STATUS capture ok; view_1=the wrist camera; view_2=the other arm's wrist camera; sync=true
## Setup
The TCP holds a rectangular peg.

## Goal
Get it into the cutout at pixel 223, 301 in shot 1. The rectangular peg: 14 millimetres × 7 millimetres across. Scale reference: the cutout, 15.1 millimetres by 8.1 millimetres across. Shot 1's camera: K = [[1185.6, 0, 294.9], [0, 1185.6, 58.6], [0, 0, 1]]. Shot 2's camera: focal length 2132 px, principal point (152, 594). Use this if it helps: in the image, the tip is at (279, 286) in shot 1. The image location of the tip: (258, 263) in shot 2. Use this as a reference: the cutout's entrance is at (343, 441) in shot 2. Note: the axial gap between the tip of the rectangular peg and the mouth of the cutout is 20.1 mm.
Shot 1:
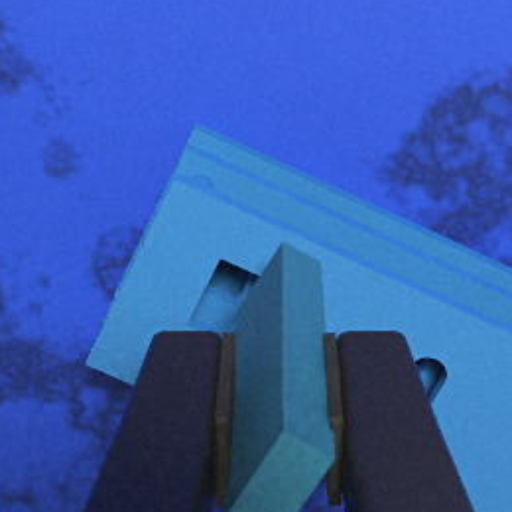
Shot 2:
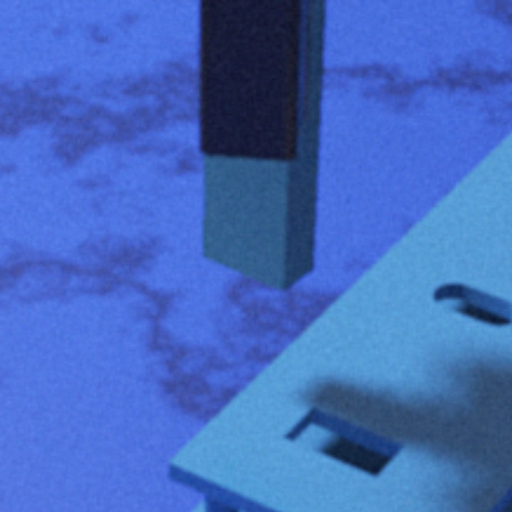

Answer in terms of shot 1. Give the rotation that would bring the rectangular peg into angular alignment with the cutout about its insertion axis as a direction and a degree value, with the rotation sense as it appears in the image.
anticlockwise 6 deg

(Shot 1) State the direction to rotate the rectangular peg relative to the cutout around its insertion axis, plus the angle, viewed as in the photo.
counterclockwise, 6°

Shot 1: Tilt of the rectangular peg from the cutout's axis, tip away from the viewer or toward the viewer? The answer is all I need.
Away

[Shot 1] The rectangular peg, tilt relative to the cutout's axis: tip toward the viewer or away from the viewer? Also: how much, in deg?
Away, 2°

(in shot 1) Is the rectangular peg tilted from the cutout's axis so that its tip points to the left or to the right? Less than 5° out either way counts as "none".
none

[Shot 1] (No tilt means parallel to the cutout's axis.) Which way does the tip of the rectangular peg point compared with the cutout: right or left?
Left

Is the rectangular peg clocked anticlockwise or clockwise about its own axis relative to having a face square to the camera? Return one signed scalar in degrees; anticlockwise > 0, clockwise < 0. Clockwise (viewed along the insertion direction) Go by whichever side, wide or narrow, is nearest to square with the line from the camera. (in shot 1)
-30

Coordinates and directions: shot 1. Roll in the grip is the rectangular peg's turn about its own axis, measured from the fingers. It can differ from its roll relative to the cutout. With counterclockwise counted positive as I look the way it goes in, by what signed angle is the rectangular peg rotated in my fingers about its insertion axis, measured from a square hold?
-30°

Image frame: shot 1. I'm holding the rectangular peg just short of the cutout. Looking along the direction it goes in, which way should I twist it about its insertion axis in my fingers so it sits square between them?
Counterclockwise

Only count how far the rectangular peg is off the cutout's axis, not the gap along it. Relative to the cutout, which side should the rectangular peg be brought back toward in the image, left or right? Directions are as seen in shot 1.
Left

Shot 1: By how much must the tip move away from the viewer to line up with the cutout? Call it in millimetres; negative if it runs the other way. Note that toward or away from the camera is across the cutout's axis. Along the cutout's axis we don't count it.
16.2
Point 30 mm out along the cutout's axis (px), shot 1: (201, 397)
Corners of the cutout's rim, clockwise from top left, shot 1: (220, 258), (261, 277), (227, 343), (186, 325)
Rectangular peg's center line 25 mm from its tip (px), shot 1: (278, 369)
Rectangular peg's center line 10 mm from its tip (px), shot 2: (259, 199)
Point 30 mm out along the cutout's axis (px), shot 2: (360, 262)
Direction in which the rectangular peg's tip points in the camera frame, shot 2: [0.01, 0.77, 0.64]
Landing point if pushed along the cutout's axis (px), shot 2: (252, 380)
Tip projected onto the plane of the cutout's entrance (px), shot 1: (287, 230)
